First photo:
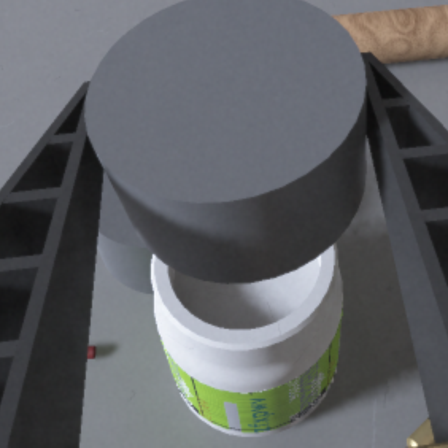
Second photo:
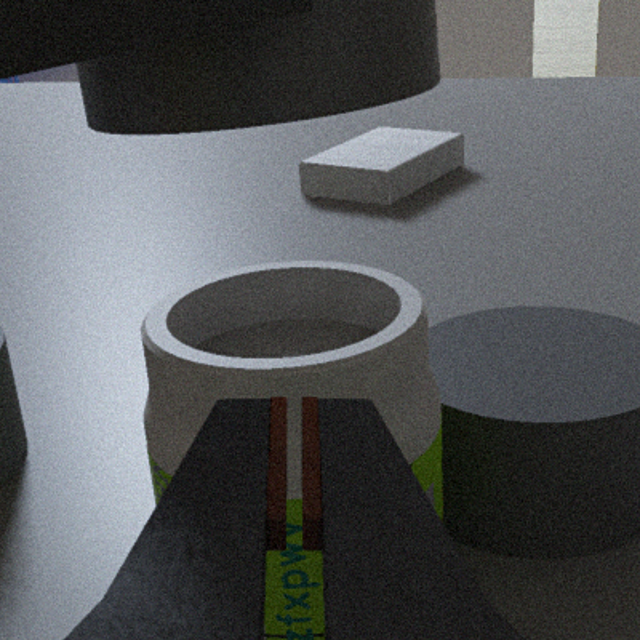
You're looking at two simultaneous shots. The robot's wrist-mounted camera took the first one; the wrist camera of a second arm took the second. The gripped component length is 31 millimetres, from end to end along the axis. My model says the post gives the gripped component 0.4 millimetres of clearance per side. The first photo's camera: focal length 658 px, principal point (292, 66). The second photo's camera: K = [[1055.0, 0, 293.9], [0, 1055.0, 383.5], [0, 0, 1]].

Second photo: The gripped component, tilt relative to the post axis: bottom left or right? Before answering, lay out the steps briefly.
Bottom at (263, 101)
10 mm back along its center line: (255, 34)
If it were straight, that would be at (258, 35)
The difference has a component of 2.7 px left
At about 6.51 px/mm, that's 2.7 / 6.51 = 0.4 mm
Its rear end leans asin(0.4 / 10) = 2° that way, so its bottom points right
Answer: Right
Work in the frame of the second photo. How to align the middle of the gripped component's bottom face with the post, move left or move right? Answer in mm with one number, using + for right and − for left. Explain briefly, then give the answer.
Bottom at (263, 101), post at (283, 308)
Gap along the axis ≈ 36.4 mm
Pushed straight on, it lands at (282, 314)
Its miss has a component of 1.7 px left
Scale that way ≈ 5.75 px/mm
Offset = 1.7 / 5.75 = 0.3 mm
Answer: 0.3
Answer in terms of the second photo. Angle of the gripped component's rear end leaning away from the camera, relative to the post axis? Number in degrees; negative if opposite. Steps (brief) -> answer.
If it were straight, the gripped component would be seen about 79° from end-on
It's seen about 83° from end-on
Its rear end leans 83 - 79 = 4° farther from the camera, so its bottom points closer to the camera
Answer: 4
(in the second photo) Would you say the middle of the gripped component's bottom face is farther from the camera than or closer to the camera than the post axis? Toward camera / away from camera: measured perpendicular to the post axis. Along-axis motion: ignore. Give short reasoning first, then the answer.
The second photo: bottom at (263, 101), post at (283, 308)
The first photo: bottom at (245, 170), post at (244, 255)
Let g be the gap along the axis, d the offset away from the second photo's camera, and s the offset to the right in the second photo
s ≈ -0.3 mm
In the second photo it looks 32.7 mm out along the axis: 0.93 g + 0.38 d = 32.7
In the first photo it looks 2.6 mm across the axis (right is positive): -1.0 d - 0.03 s = 2.6
Solving: g = 36.2 mm, d = -2.6 mm
Answer: Closer
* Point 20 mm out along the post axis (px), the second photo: (273, 197)
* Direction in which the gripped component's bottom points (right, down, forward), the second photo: [0.12, 0.92, 0.37]
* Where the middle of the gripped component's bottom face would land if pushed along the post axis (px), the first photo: (254, 254)
